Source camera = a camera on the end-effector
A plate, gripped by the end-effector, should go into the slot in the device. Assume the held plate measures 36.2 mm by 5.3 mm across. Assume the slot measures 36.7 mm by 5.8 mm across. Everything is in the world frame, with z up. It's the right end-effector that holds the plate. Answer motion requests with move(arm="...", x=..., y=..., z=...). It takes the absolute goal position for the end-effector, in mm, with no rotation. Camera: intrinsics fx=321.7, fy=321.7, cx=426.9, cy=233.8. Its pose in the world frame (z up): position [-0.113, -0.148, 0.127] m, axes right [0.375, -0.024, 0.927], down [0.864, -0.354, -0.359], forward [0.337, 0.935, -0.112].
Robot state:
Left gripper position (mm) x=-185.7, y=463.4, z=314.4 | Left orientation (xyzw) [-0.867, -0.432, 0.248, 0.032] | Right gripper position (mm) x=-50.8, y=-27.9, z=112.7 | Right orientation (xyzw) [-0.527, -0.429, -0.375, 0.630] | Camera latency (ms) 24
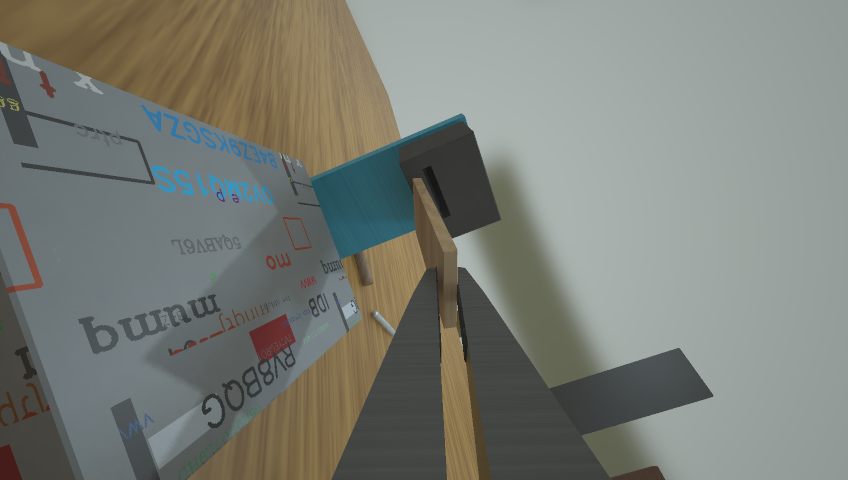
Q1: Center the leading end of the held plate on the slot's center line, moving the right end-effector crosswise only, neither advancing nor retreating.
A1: move(arm="right", x=-52.7, y=-28.2, z=126.9)
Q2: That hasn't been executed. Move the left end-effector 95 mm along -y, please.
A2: move(arm="left", x=-185.7, y=368.4, z=314.4)
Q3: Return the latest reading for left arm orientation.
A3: [-0.867, -0.432, 0.248, 0.032]
